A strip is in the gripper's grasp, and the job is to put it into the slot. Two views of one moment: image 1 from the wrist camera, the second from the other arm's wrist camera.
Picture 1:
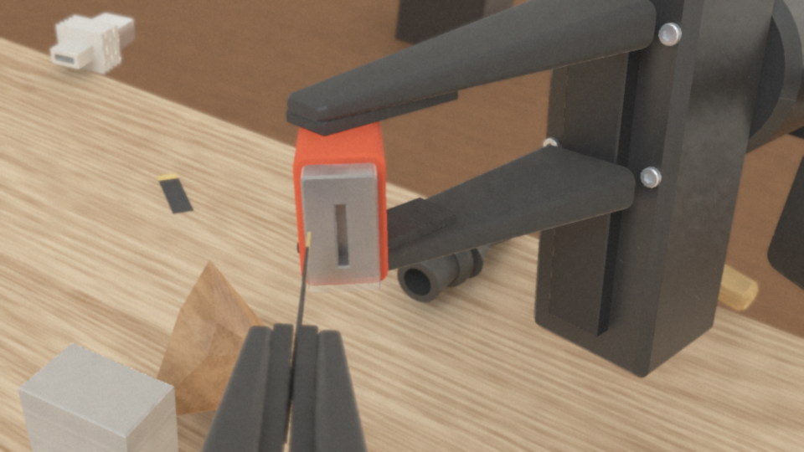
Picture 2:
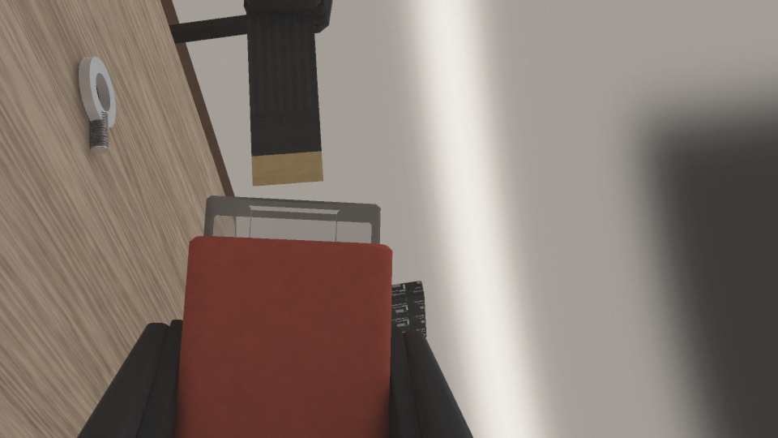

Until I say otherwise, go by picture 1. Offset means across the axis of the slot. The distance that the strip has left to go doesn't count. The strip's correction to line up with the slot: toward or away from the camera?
Toward
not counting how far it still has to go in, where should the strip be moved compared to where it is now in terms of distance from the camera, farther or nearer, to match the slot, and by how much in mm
nearer, 1.5 mm
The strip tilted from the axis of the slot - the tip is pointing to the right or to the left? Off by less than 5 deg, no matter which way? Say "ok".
ok
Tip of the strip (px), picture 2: [288, 183]
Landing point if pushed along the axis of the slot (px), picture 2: [286, 218]
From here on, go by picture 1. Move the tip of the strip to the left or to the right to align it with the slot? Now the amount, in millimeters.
Right, 5.1 mm
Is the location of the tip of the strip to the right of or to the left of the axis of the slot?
Left
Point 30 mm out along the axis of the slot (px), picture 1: [340, 346]
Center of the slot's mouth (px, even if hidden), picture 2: [294, 210]
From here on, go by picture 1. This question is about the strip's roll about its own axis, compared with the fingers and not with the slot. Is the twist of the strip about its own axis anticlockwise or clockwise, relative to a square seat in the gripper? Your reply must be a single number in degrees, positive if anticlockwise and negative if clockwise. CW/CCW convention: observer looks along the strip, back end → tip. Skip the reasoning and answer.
0
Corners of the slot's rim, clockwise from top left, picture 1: [334, 206], [345, 205], [348, 266], [338, 266]
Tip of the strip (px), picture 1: [307, 258]
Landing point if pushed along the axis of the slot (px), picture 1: [308, 243]
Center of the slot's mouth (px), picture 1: [341, 236]
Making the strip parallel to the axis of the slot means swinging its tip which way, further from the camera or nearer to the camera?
Further
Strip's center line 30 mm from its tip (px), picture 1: [289, 399]
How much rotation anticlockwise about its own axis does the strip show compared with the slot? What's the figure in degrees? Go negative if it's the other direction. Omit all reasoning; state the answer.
-8
